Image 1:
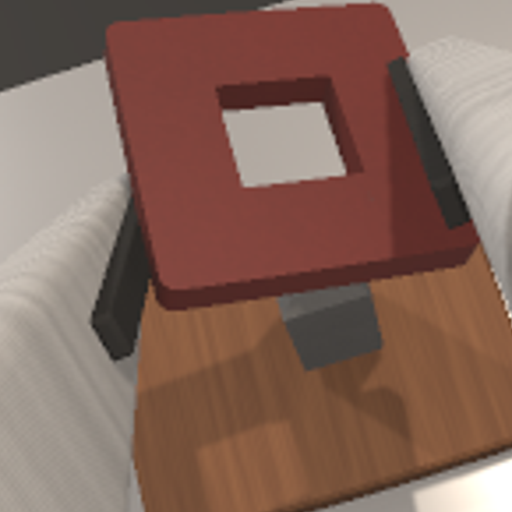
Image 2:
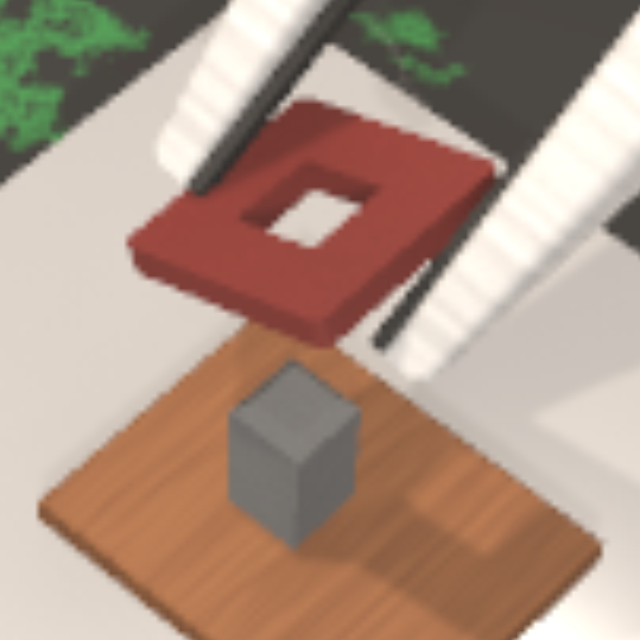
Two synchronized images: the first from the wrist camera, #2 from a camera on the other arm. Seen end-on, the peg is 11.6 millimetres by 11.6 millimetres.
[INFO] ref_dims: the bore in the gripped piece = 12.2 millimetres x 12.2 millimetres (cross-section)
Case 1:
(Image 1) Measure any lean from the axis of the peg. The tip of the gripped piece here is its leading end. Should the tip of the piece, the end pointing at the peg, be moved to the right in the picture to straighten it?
Yes

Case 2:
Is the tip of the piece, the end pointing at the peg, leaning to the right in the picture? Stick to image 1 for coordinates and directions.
No

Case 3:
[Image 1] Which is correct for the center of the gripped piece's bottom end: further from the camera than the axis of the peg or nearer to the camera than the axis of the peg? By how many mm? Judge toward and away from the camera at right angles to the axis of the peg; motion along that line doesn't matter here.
Nearer, 2.5 mm

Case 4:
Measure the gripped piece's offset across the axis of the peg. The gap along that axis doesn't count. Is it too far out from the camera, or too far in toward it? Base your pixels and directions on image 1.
Too far in toward the camera, 2.5 mm.
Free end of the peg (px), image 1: (313, 261)
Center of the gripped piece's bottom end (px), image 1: (280, 155)
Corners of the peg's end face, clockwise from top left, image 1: (277, 244), (333, 226), (350, 278), (291, 296)
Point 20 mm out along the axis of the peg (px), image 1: (287, 184)
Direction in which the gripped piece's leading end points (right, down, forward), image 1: [-0.17, 0.60, 0.78]
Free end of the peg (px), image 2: (296, 400)
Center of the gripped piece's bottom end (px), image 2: (317, 233)
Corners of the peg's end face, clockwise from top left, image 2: (252, 401), (293, 365), (339, 399), (298, 436)
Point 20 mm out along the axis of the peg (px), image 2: (302, 301)
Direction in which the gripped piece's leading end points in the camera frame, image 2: [0.23, 0.71, 0.66]
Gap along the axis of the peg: 30.0 mm
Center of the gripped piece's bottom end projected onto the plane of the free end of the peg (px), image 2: (307, 387)
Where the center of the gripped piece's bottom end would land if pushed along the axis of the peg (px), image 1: (321, 277)
